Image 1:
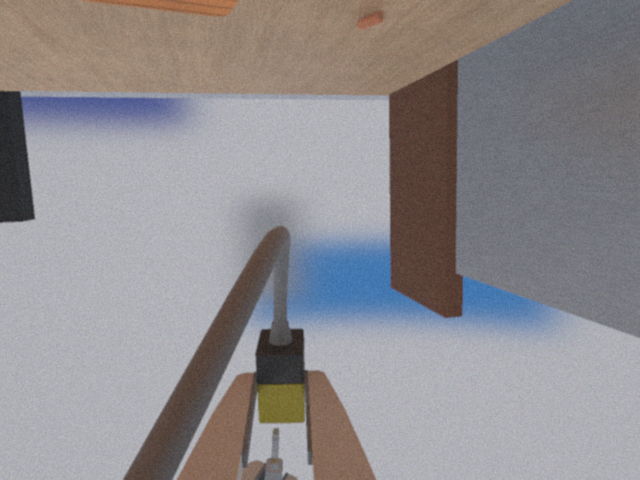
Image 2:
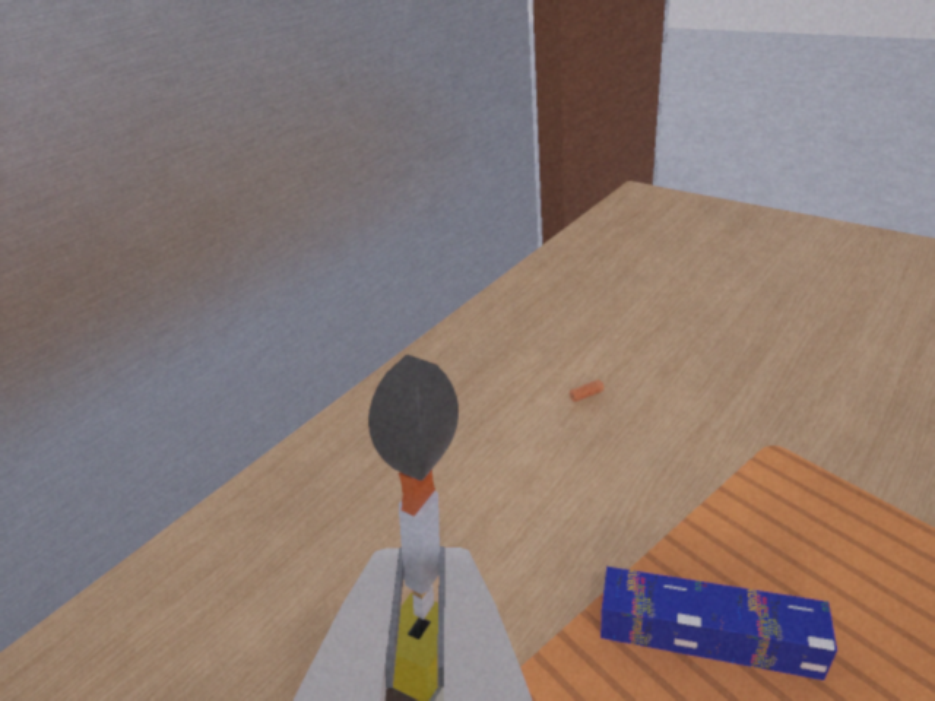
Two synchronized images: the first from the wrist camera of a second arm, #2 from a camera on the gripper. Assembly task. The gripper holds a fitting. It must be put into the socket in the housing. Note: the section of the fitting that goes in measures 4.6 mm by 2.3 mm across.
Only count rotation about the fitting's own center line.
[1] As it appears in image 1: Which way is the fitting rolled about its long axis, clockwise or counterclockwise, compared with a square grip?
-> Counterclockwise
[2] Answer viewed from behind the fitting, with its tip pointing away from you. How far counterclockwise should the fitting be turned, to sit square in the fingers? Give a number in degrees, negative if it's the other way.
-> 31
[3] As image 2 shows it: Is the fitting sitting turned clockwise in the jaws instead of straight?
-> Yes
